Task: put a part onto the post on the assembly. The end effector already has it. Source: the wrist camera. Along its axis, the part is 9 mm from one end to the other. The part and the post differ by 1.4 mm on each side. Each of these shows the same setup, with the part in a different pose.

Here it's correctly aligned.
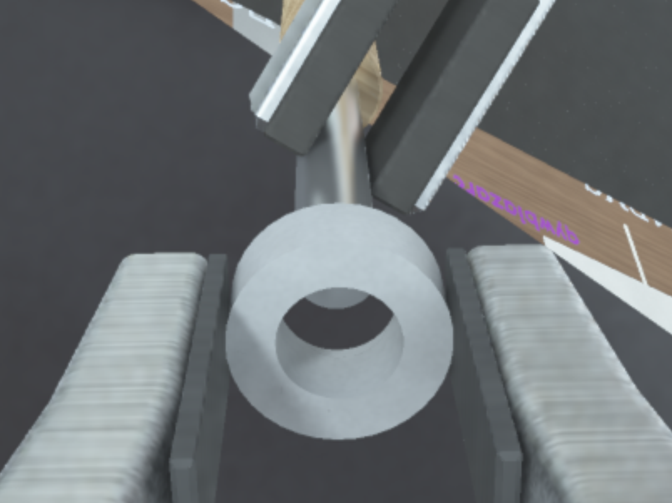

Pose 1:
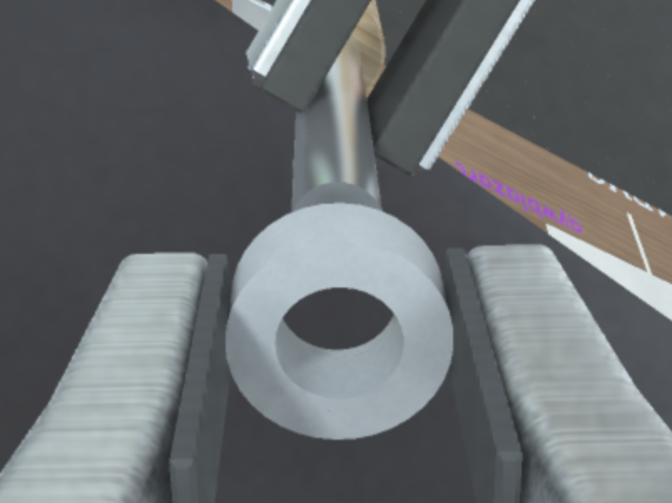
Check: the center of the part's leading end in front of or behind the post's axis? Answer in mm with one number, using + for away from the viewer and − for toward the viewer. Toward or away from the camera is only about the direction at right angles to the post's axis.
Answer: 7.1

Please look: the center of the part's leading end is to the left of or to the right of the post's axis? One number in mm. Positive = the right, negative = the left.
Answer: -0.3
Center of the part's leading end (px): x=337, y=298
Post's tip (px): x=337, y=224
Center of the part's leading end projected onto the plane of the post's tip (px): x=337, y=287

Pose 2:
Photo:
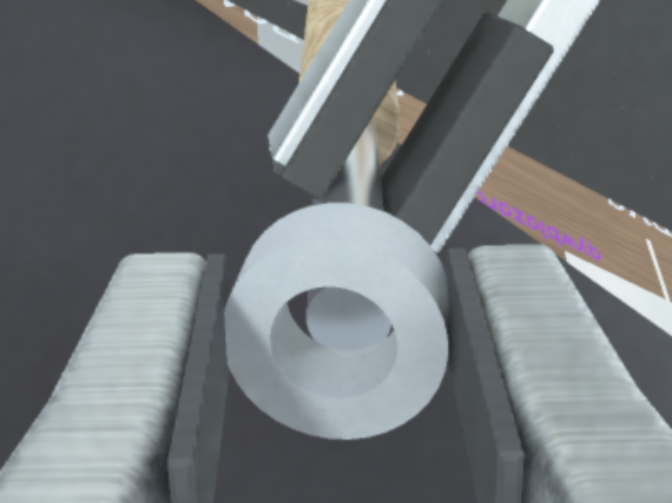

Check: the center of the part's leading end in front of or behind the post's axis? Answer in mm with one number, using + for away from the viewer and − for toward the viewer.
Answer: -6.2

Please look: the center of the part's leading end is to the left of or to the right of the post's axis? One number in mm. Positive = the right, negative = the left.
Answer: -0.5
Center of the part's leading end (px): x=344, y=298
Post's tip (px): x=349, y=318
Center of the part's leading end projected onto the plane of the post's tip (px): x=344, y=267

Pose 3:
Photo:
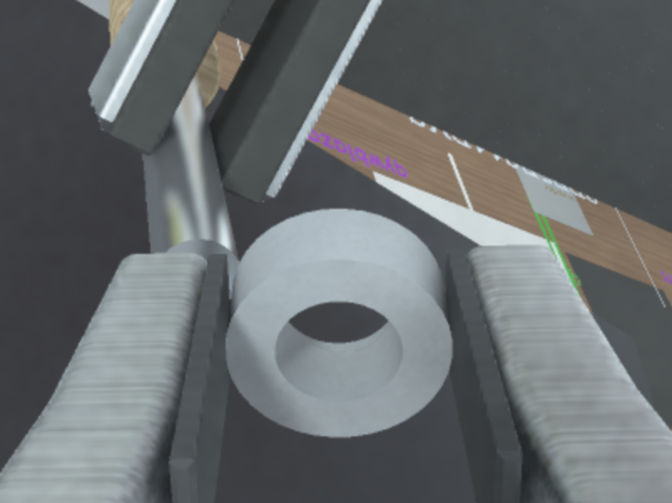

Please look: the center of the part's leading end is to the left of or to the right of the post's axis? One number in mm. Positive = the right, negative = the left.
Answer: 13.5
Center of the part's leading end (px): x=338, y=296
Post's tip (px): x=197, y=277
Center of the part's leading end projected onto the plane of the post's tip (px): x=323, y=254

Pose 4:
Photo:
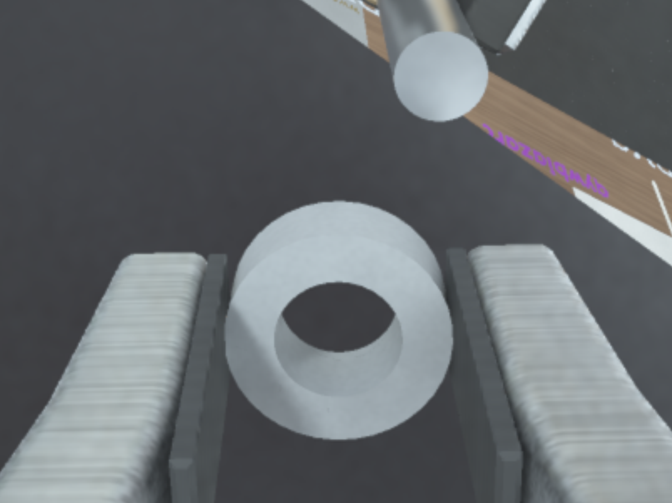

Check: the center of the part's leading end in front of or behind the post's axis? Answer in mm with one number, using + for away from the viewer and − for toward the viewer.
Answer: 19.5

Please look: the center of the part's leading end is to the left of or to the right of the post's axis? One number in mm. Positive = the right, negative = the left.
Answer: -13.4
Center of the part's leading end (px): x=338, y=299
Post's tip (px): x=440, y=76
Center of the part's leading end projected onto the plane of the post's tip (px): x=337, y=272

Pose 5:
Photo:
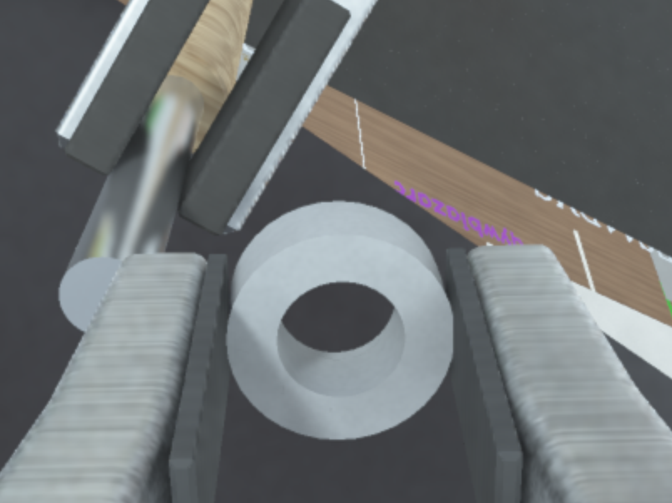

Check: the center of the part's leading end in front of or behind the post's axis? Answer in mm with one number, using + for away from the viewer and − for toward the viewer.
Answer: -4.2

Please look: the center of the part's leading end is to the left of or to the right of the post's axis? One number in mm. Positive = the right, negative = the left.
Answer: 22.9
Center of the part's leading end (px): x=335, y=299
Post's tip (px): x=104, y=297
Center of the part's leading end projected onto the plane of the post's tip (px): x=335, y=295
